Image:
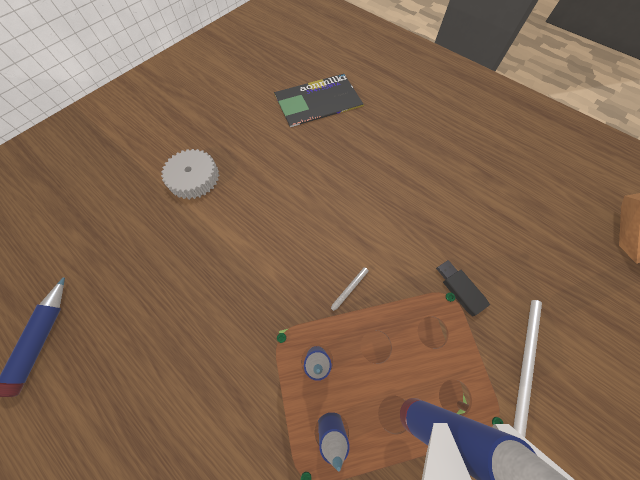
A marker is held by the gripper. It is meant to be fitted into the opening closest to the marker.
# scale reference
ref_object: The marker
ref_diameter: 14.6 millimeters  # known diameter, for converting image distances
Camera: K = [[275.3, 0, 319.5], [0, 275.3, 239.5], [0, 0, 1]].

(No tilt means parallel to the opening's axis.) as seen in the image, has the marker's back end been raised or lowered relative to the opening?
it's been raised.

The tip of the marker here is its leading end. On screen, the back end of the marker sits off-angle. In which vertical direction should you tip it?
Down

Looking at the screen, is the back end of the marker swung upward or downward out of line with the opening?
upward

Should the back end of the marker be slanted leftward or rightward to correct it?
It should be slanted leftward.

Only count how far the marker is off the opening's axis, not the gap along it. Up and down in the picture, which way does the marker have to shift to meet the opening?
Down
